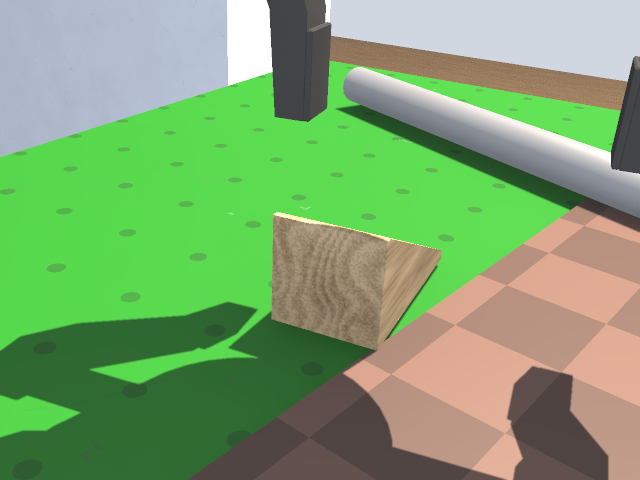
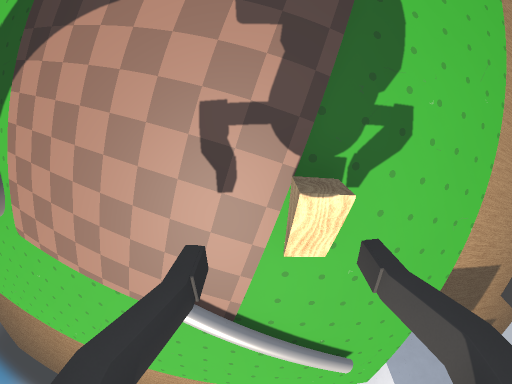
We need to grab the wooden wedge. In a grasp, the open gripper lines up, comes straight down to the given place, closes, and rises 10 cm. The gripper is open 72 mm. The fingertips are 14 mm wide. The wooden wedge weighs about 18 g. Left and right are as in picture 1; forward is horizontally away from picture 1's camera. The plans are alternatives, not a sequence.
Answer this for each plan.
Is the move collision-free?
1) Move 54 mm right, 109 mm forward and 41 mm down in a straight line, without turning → No.
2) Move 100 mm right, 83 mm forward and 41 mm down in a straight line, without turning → No.
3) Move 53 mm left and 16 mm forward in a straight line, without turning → Yes.
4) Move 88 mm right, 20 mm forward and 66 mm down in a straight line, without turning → No.
